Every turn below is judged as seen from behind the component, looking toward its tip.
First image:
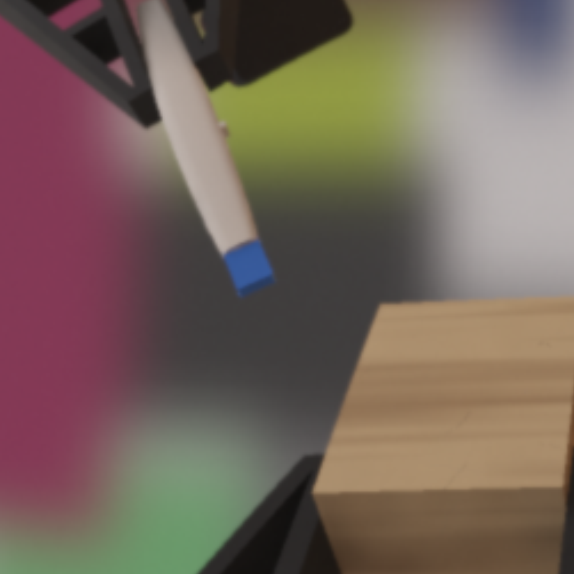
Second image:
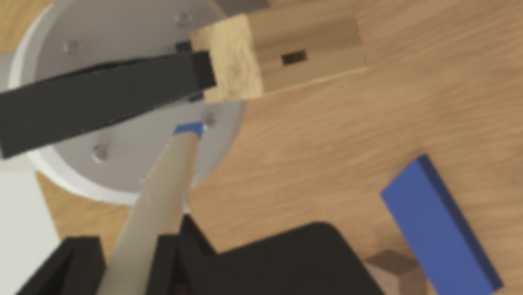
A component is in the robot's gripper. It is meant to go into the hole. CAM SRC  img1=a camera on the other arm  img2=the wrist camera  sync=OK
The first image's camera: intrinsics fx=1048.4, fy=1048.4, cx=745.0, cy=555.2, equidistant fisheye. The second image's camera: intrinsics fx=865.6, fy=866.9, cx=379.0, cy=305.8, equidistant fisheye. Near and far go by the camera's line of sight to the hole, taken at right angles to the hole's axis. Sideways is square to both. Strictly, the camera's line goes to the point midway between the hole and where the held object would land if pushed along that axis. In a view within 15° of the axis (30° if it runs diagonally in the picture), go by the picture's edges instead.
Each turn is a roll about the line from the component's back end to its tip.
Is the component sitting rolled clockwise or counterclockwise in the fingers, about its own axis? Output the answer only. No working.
Counterclockwise
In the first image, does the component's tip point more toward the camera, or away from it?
Toward
